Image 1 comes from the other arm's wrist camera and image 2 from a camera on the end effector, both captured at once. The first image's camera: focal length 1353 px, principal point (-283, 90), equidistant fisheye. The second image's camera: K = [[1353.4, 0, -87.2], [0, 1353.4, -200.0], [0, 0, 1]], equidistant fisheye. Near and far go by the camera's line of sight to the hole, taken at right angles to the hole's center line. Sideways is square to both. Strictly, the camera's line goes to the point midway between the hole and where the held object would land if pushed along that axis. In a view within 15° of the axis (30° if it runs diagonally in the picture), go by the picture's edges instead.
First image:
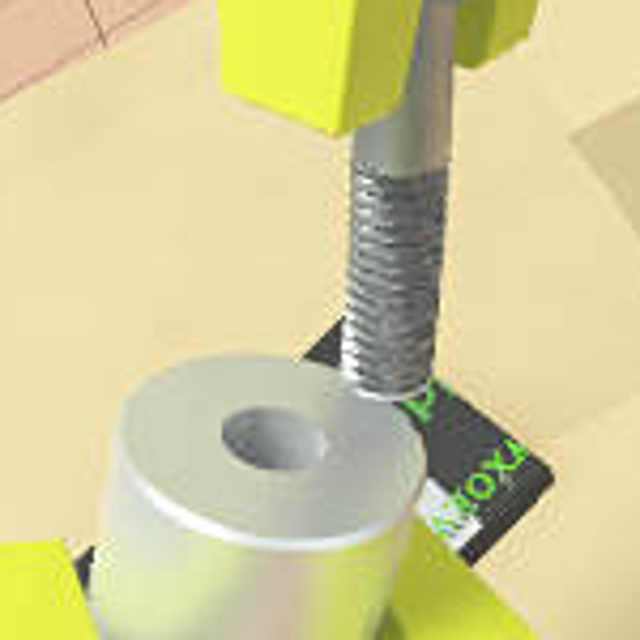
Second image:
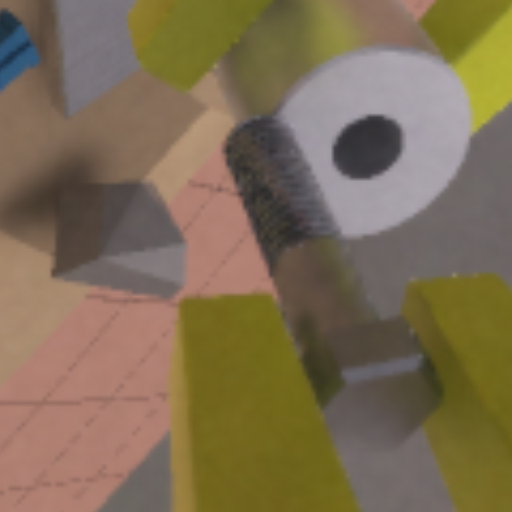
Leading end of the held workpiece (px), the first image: (385, 377)
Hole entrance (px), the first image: (273, 438)
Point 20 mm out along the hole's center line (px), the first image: (334, 112)
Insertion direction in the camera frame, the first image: [0.03, 0.92, 0.38]
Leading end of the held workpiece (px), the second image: (257, 141)
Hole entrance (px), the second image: (368, 147)
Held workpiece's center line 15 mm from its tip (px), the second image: (312, 271)
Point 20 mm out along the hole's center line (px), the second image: (450, 297)
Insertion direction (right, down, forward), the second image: [0.00, -0.30, 0.95]
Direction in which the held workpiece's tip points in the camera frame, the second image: [-0.06, -0.41, 0.91]
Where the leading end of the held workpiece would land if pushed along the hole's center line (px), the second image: (256, 138)
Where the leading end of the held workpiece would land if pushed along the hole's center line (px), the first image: (383, 384)
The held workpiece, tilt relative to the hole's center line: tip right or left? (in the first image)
Right
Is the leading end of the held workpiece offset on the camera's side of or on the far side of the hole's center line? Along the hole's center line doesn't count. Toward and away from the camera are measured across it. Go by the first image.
Far side
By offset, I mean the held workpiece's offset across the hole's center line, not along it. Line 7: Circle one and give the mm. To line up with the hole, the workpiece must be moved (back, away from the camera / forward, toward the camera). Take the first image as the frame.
Forward, toward the camera, 7.9 mm
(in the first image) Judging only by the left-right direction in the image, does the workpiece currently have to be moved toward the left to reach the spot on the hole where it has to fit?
Yes
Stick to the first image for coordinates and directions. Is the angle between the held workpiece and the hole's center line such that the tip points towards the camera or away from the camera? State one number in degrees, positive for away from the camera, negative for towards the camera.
0
